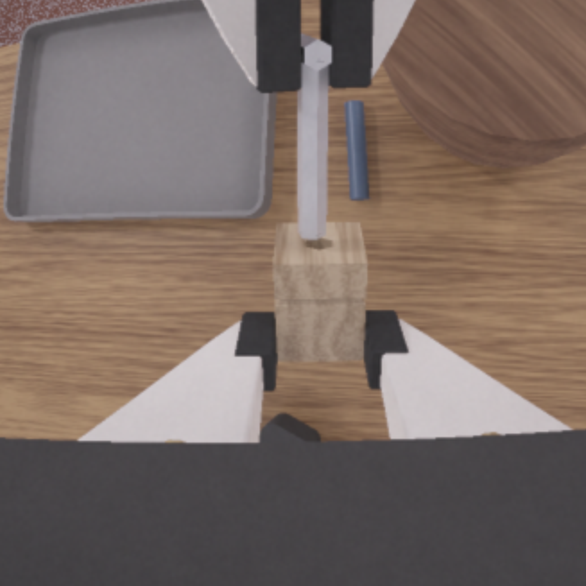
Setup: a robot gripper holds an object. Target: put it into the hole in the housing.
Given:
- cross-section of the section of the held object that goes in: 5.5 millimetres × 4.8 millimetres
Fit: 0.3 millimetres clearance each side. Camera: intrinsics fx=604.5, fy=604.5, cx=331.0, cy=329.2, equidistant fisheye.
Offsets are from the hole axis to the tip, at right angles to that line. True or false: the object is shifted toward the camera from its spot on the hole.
True

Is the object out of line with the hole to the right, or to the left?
left

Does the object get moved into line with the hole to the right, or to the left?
right

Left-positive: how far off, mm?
1.4 mm
